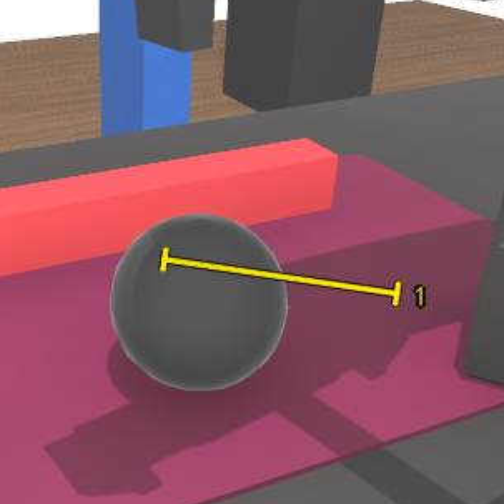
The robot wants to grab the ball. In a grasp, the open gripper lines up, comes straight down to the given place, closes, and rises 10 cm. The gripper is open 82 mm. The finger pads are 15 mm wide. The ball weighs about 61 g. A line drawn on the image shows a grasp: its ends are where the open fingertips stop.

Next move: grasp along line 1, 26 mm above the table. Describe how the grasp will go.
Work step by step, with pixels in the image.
Open fingertips: (164, 259) and (396, 293)
Way in: a finger hits the ball at (159, 250).
Answer: A finger hits the ball on the way in.
